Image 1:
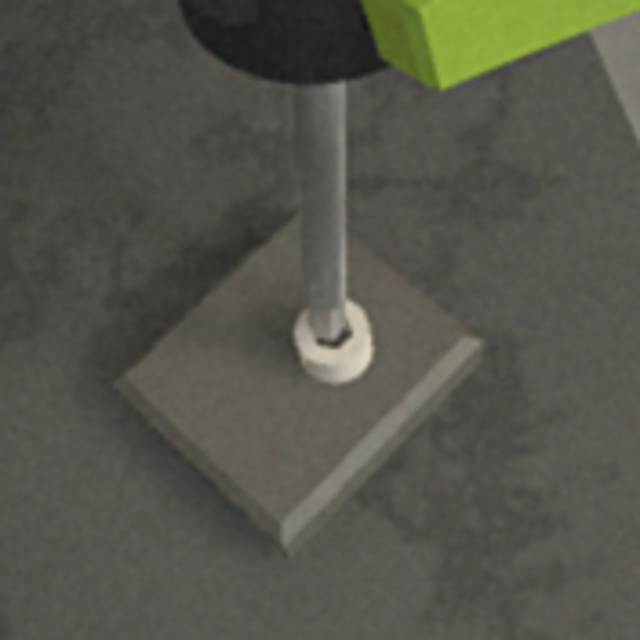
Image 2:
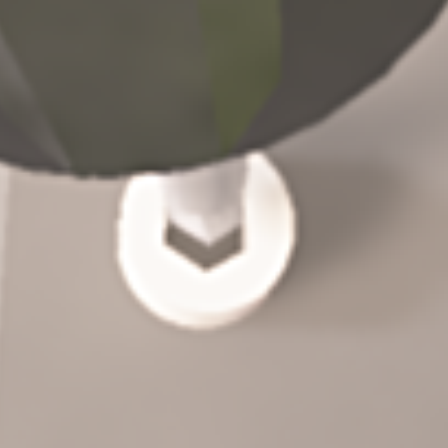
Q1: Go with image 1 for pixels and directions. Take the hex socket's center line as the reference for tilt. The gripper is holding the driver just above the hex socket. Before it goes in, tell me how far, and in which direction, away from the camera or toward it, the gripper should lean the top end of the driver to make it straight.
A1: 4 degrees, away from the camera
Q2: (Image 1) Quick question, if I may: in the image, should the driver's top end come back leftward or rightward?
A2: It should come back 4° leftward.
